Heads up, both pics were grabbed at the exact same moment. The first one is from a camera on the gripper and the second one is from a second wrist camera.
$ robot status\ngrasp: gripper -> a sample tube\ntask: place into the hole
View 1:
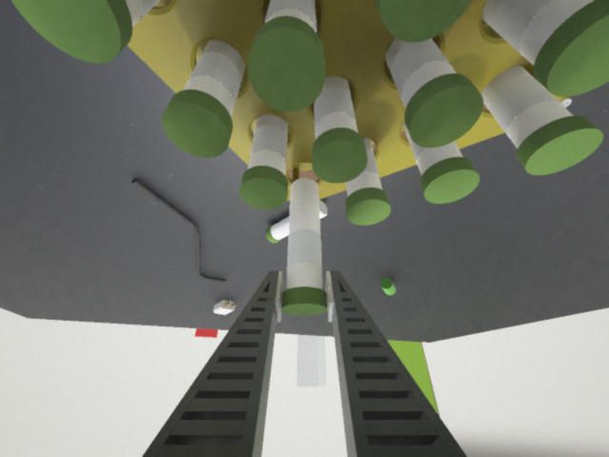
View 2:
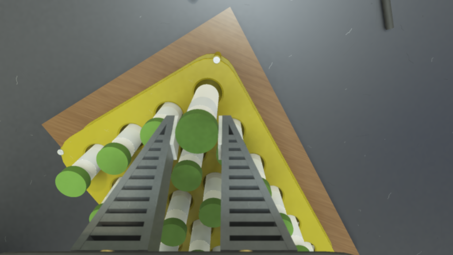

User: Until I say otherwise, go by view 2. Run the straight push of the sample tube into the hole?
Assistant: Yes. It's lined up and straight, so push it straight in.
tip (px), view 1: [304, 186]
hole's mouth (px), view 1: [304, 177]
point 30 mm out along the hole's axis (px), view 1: [304, 222]
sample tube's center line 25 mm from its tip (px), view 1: [304, 225]
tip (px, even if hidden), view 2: [206, 95]
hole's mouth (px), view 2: [207, 93]
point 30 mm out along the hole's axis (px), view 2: [204, 106]
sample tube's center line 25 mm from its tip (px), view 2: [203, 106]
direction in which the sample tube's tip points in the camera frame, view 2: [0.00, -0.35, 0.94]
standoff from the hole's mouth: 6.7 mm
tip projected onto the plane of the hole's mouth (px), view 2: [207, 93]
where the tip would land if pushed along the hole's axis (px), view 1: [304, 177]
